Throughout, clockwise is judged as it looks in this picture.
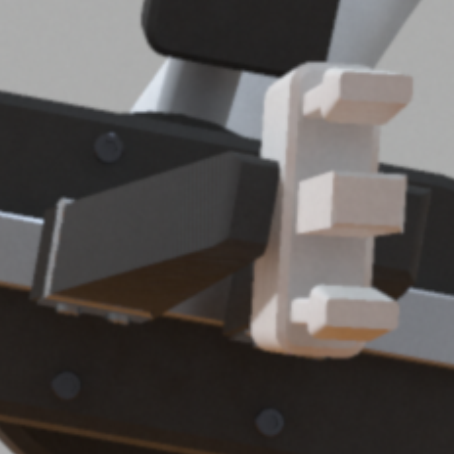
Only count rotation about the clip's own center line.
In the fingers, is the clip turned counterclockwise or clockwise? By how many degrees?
Counterclockwise, 7°
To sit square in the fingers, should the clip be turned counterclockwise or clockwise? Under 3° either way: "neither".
Clockwise
